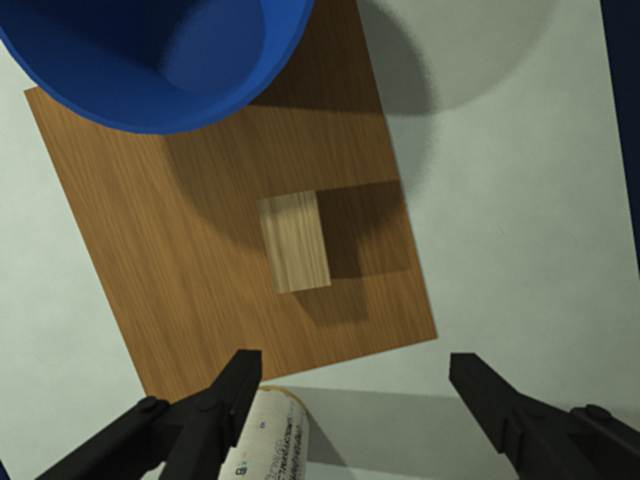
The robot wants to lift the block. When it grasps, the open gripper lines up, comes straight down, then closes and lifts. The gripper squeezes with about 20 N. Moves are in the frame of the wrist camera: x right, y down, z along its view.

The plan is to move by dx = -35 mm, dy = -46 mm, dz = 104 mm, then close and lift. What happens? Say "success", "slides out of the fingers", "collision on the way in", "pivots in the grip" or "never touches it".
success

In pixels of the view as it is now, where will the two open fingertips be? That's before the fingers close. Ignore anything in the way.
(243, 237) and (335, 238)

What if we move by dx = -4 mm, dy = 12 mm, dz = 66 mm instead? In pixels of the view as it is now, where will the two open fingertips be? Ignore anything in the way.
(279, 335) and (391, 336)

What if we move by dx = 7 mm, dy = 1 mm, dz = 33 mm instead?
(292, 335) and (432, 337)
